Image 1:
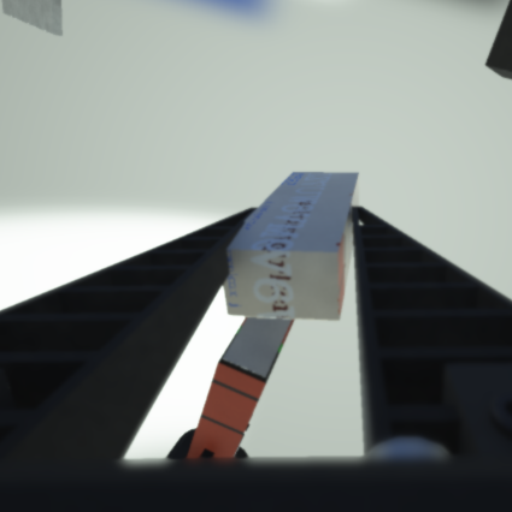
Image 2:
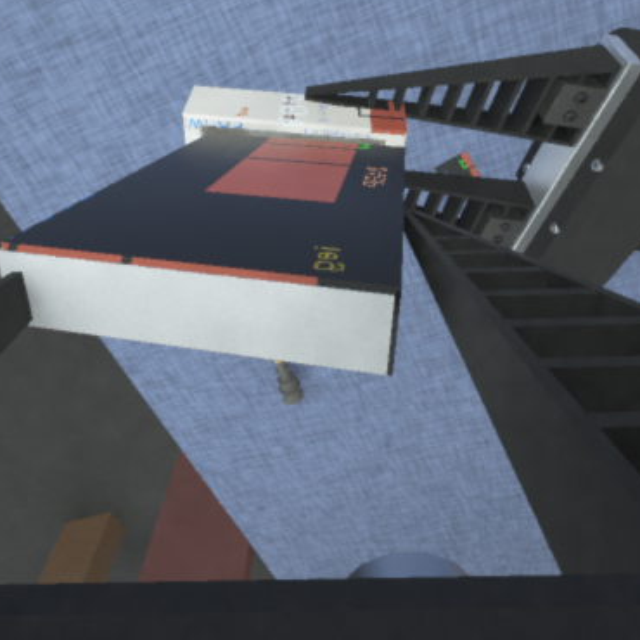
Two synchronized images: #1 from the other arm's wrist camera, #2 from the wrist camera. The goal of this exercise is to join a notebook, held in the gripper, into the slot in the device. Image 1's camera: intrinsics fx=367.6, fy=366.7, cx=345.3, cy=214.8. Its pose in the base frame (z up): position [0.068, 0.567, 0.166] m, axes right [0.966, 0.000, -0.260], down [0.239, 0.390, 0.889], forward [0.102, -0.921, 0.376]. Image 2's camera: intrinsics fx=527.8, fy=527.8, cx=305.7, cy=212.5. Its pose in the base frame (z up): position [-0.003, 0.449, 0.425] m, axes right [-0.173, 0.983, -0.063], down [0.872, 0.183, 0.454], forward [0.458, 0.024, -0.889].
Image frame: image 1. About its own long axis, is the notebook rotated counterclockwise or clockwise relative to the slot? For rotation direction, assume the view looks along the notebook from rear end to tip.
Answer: Counterclockwise
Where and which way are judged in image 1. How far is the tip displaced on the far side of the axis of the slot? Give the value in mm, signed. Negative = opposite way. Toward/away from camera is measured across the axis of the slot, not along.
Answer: -2.3
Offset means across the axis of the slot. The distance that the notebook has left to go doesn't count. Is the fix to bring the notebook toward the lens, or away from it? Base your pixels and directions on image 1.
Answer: Away from the lens, 2.3 mm.
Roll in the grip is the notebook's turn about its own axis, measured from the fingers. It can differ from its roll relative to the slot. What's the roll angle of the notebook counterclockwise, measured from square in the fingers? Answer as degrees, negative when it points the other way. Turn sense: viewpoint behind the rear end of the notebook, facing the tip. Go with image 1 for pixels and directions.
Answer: -4
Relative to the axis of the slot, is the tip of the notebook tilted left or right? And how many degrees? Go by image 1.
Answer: 20° right
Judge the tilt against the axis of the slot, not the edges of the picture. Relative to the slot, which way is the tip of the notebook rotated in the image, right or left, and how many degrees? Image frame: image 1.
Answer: Right, 20 degrees
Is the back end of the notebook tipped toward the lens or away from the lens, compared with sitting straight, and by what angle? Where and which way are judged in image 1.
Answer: Away from the lens, 15°
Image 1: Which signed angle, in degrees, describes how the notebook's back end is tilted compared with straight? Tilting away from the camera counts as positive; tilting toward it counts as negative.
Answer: +15°
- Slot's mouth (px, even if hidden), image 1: (304, 252)
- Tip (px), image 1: (281, 297)
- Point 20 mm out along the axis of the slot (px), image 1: (307, 298)
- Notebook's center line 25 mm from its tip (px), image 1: (264, 338)
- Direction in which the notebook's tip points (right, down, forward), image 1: [0.36, -0.80, -0.49]
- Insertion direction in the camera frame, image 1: [-0.02, -0.94, -0.35]
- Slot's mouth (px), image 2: (292, 152)
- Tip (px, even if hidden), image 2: (303, 161)
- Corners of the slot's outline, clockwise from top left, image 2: (200, 126), (386, 141), (379, 177), (204, 162)
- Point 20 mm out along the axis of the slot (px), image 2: (288, 186)
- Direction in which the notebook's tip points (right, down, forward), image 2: [0.18, -0.33, 0.93]
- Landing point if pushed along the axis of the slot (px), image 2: (306, 134)
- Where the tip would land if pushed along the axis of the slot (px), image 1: (278, 258)
